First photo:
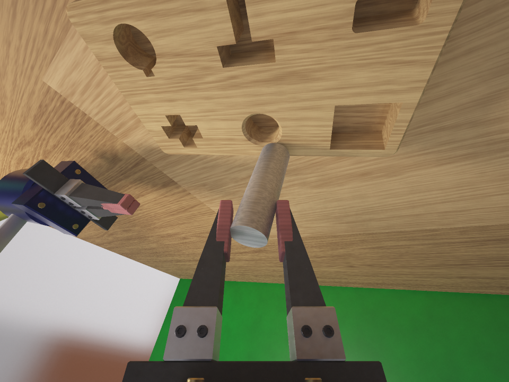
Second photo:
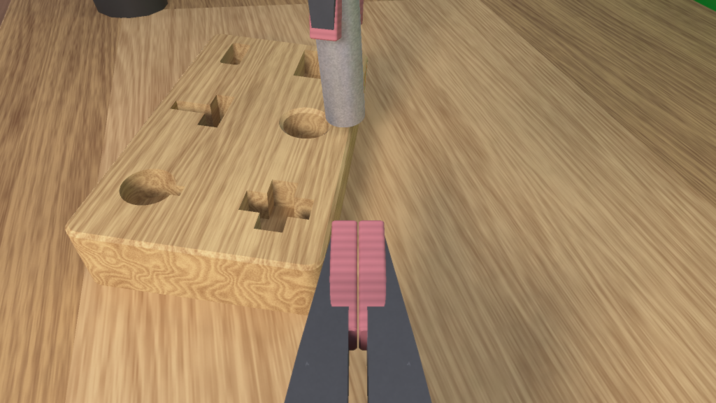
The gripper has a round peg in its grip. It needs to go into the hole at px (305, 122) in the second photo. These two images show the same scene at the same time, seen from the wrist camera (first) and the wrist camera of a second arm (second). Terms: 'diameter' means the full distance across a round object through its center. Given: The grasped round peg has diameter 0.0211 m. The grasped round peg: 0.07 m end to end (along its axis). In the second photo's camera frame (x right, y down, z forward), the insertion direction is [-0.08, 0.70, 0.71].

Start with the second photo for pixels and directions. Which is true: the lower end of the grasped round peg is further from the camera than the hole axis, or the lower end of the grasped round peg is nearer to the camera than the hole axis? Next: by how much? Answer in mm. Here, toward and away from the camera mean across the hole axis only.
further, 4.4 mm
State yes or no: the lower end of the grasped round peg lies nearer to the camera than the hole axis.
no
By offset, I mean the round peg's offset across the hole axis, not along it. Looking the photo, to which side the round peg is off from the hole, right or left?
Right
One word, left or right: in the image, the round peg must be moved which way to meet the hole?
left
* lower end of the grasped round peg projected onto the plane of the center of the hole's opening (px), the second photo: (345, 119)
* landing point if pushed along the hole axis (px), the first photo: (275, 152)
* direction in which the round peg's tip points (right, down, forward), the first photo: [0.27, -0.73, 0.64]
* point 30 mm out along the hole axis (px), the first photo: (252, 163)
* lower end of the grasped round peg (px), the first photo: (275, 155)
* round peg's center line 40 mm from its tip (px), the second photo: (339, 44)
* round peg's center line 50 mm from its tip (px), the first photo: (257, 208)
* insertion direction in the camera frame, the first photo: [0.20, -0.81, 0.55]
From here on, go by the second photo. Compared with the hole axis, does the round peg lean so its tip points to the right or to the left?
right
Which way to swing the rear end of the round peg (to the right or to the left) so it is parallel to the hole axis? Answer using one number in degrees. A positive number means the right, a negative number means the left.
+7
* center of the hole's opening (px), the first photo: (261, 130)
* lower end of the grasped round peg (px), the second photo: (345, 115)
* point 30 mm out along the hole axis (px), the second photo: (305, 70)
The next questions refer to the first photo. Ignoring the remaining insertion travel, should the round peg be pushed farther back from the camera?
No.
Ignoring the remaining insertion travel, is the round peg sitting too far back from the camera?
Yes.
